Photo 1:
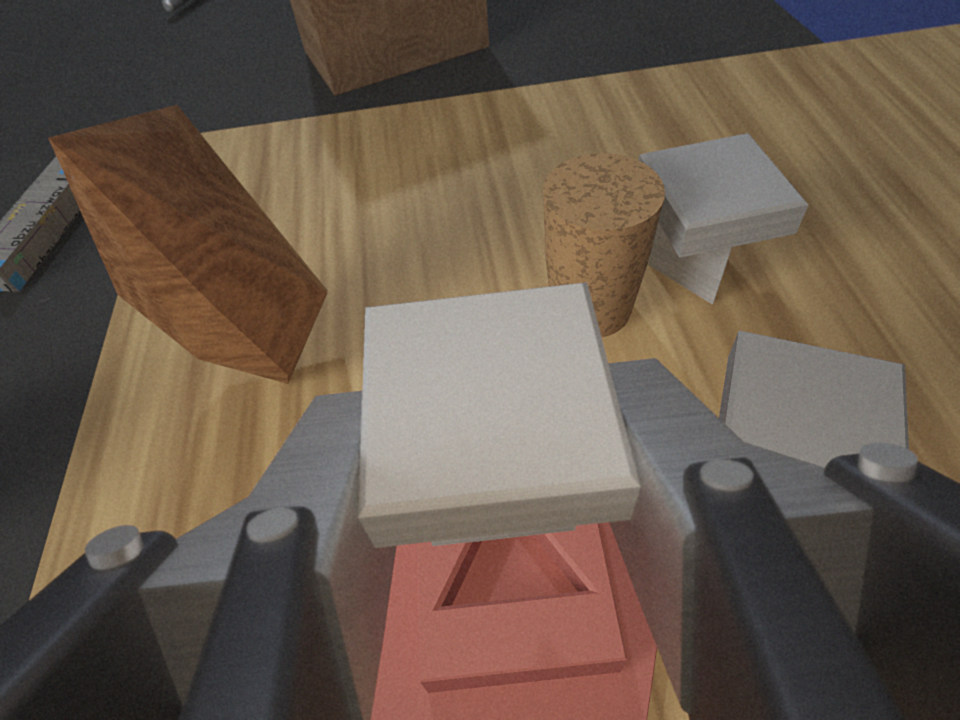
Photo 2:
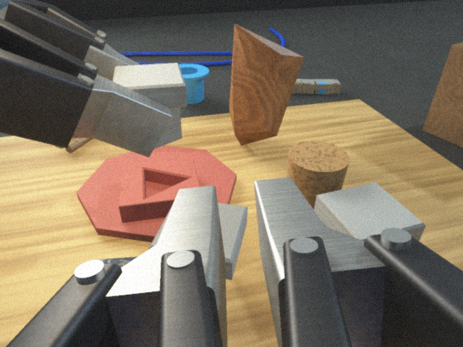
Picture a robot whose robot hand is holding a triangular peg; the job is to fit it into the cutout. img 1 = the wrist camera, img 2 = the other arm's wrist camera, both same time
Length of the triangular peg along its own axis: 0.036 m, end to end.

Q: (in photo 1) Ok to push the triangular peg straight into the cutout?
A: Yes. It's lined up and straight, so push it straight in.
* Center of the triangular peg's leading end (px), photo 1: [499, 499]
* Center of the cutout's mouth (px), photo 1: [510, 554]
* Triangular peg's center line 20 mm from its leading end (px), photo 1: [492, 443]
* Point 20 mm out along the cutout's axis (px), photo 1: [506, 515]
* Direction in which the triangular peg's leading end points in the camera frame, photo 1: [0.07, 0.60, 0.80]
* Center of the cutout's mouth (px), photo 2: [159, 180]
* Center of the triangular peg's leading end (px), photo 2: [156, 140]
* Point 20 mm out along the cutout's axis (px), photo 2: [155, 150]
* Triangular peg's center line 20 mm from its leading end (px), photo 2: [151, 105]
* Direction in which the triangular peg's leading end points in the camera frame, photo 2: [-0.01, 0.83, 0.56]
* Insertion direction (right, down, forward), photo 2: [-0.01, 0.83, 0.56]
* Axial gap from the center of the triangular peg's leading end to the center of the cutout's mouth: 25.1 mm
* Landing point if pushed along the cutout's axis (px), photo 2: [160, 179]
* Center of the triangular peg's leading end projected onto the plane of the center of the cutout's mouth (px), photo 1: [505, 551]
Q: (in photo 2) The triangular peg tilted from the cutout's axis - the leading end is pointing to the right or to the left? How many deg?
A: 0.1° right
